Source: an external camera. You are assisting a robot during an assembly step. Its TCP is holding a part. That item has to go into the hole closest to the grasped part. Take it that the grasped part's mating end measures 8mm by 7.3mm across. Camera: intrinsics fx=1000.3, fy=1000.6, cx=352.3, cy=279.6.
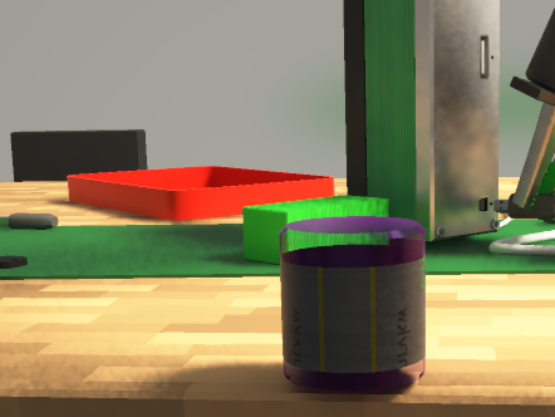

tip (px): (497, 205)
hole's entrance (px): (483, 204)
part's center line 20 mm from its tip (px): (524, 206)
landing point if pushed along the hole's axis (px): (484, 204)
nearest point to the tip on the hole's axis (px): (496, 206)
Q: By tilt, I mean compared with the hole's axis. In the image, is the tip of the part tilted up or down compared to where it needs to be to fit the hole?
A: down
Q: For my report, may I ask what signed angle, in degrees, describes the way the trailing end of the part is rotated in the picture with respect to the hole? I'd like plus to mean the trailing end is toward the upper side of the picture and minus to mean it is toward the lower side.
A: +4°
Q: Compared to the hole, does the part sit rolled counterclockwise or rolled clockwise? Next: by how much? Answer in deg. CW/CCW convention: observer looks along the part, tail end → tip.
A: Can't tell exactly from this view: probably between 42° clockwise and 9° clockwise. A closer look or another angle would help.
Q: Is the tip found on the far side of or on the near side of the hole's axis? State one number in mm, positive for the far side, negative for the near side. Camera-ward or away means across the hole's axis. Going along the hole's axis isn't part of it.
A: +1.0
